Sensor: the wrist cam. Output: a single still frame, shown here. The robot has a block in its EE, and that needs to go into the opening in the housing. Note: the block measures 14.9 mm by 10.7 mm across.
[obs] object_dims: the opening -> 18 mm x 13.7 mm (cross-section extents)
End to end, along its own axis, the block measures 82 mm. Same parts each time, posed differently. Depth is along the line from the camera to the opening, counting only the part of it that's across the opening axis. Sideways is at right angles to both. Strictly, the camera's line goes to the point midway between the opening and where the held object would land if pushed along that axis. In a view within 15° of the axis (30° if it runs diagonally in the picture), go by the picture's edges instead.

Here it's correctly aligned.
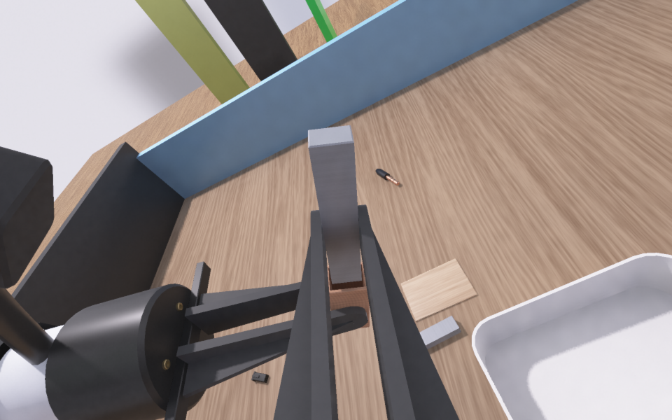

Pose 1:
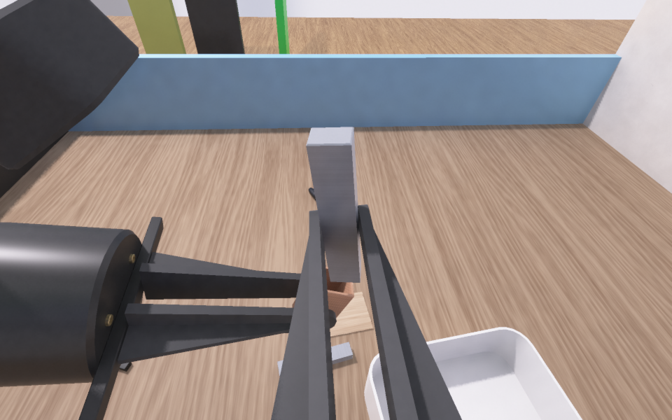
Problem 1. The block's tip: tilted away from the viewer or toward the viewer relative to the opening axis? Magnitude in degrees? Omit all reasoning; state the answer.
18° away

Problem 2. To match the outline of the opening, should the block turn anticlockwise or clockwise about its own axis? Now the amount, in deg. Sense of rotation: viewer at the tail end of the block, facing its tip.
10° anticlockwise

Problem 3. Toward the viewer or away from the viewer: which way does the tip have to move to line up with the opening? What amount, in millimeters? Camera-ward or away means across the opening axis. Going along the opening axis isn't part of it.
3.5 mm away

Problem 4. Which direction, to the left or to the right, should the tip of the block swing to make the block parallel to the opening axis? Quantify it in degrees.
23° left

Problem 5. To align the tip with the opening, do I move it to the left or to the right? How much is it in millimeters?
2.2 mm left

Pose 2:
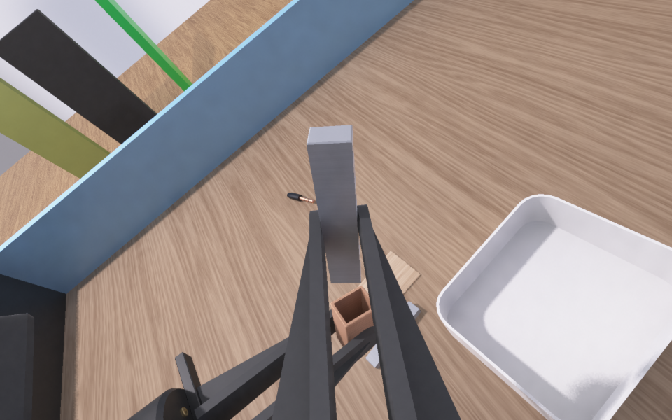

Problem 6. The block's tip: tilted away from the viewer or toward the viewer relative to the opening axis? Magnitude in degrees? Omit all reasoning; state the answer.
1° toward

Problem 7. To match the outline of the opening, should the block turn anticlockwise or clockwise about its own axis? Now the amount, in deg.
33° anticlockwise

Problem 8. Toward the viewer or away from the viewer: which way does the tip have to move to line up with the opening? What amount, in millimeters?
4.7 mm toward

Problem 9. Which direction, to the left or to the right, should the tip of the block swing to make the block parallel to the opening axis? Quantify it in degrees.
0°

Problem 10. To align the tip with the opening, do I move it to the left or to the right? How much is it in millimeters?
2.4 mm right

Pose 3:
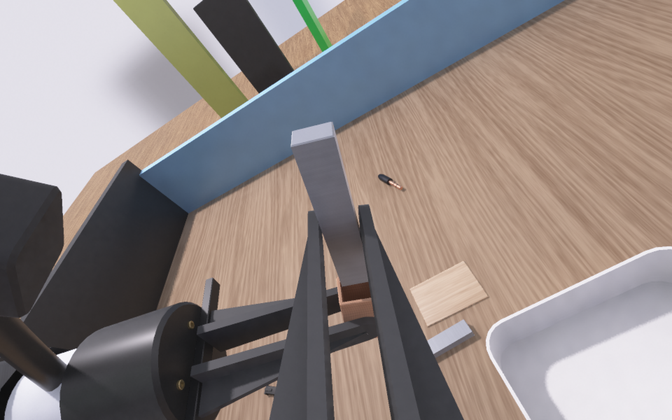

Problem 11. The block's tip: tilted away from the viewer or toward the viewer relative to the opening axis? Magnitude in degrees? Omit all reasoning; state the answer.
3° toward

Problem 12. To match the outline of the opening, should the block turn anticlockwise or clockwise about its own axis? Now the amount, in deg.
2° anticlockwise

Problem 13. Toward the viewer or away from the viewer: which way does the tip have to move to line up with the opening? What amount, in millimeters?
2.7 mm toward

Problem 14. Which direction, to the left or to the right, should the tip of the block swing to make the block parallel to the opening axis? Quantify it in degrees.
5° left

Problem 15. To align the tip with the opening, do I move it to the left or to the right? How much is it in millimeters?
0.2 mm right

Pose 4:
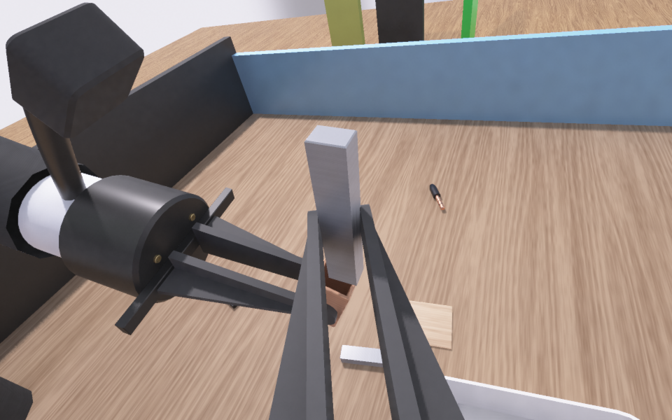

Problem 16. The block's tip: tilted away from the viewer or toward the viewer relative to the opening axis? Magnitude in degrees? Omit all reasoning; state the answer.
1° toward

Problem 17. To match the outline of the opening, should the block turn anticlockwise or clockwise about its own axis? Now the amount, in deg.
0°

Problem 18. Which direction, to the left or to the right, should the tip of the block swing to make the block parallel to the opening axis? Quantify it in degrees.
17° left

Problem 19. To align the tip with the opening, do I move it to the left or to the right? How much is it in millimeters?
3.7 mm left

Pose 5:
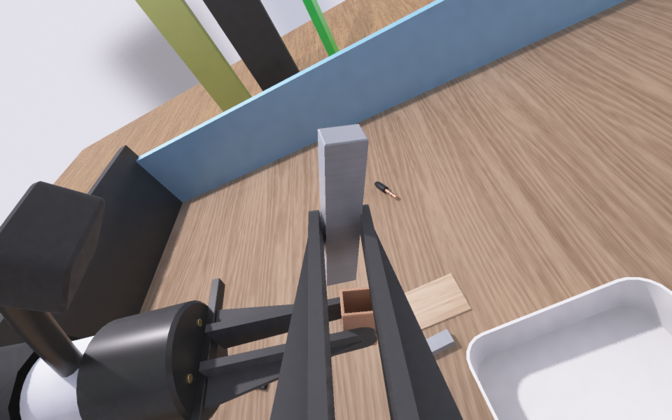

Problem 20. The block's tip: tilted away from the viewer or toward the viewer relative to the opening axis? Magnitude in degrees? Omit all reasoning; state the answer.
1° toward

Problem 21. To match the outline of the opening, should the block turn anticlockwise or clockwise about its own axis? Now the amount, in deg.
10° clockwise

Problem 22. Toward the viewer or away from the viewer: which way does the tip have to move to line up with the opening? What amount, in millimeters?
0.1 mm toward

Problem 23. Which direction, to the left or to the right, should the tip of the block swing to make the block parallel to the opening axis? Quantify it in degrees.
3° right

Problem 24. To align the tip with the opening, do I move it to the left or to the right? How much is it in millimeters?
10.3 mm right

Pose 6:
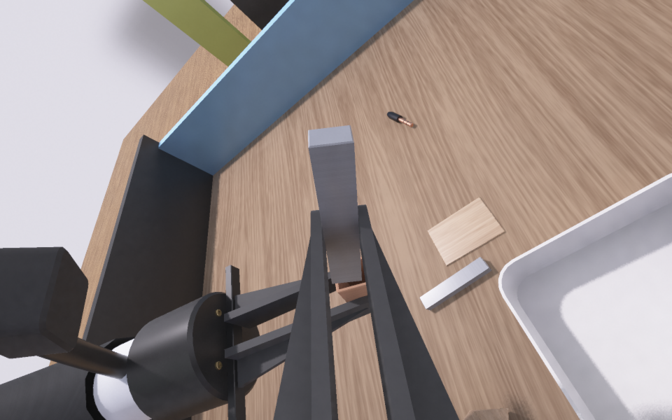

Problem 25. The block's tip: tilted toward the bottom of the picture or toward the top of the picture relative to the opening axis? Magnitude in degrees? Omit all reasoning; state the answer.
12° down

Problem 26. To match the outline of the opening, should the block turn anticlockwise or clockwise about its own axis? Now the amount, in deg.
3° anticlockwise

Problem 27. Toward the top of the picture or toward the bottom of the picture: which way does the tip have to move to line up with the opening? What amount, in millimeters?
4.9 mm up

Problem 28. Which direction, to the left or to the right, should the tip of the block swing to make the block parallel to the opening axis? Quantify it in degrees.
12° right

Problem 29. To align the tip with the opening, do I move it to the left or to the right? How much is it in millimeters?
0.3 mm right

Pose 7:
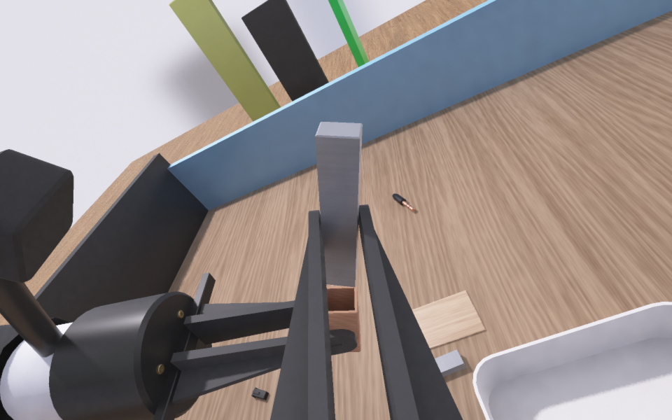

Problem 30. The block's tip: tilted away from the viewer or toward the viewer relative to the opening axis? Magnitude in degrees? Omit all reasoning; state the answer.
0°

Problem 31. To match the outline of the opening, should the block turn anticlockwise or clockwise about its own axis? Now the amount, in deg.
6° anticlockwise

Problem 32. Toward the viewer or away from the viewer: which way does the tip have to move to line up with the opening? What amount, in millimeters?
2.6 mm toward

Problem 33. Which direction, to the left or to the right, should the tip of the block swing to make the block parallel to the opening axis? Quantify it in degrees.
4° right

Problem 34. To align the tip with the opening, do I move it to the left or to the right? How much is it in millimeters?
3.5 mm left
